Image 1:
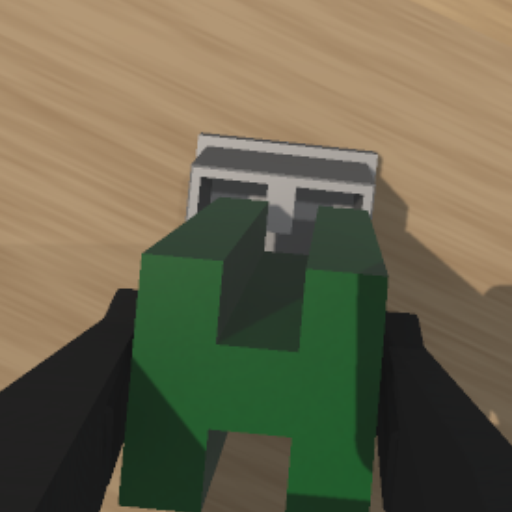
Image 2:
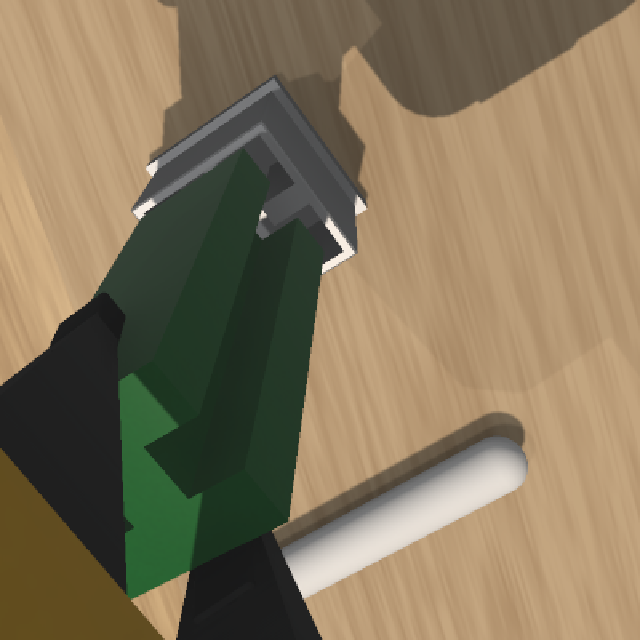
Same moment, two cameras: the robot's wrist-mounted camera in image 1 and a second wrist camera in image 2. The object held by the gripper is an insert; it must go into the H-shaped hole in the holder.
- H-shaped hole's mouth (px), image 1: (273, 266)
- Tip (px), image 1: (287, 278)
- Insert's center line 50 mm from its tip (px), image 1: (268, 341)
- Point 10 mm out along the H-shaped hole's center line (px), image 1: (271, 280)
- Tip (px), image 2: (231, 234)
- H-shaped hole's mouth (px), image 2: (242, 232)
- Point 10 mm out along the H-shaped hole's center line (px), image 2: (237, 250)
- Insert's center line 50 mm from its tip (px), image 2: (178, 378)
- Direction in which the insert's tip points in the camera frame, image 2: [0.19, -0.34, 0.92]
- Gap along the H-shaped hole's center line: 7.3 mm
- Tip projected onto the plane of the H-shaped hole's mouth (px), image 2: (235, 221)
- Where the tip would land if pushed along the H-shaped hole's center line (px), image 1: (288, 268)
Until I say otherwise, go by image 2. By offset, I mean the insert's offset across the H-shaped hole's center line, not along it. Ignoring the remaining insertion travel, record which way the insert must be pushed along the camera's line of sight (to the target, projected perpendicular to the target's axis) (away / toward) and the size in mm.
Away, 1.7 mm
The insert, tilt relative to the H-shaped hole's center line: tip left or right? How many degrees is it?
Right, 1.3°
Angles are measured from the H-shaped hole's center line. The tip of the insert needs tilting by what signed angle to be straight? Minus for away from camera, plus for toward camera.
-4.7°
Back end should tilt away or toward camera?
toward
